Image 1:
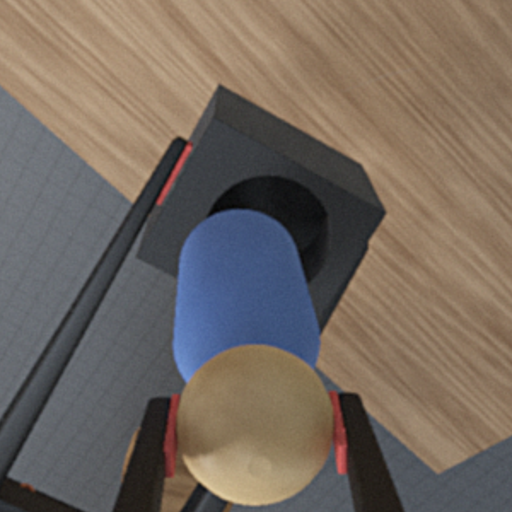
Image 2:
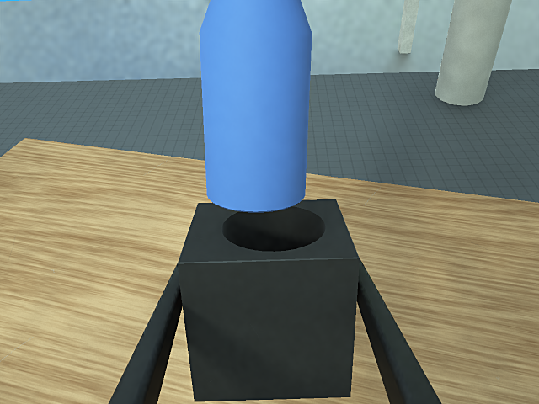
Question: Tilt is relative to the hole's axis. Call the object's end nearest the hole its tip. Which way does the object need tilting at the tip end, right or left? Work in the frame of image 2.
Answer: Right
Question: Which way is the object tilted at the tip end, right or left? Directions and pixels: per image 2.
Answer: Left
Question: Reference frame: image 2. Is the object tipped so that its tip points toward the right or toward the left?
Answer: Its tip points toward the left.
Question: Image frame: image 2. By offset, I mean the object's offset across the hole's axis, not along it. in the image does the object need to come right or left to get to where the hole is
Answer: right
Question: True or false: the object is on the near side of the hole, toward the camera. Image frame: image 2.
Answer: True
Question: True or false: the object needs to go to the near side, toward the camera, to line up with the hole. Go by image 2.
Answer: False
